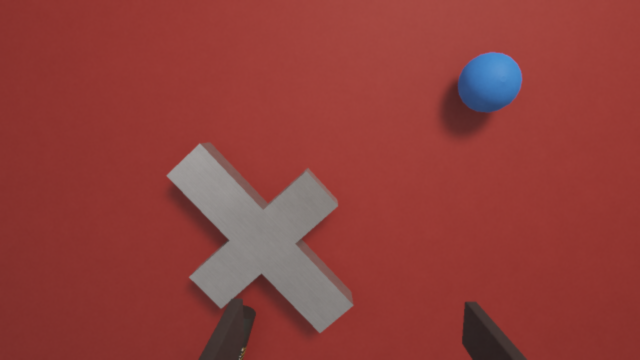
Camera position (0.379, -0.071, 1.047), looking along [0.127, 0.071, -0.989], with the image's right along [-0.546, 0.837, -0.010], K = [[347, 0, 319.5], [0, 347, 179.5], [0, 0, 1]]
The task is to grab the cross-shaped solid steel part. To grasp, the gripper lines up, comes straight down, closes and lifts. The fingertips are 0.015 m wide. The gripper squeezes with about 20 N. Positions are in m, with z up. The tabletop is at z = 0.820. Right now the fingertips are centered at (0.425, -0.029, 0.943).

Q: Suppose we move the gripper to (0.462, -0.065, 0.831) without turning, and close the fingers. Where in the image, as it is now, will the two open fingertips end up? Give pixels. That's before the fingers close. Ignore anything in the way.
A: (207, 241) and (315, 242)

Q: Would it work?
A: Yes
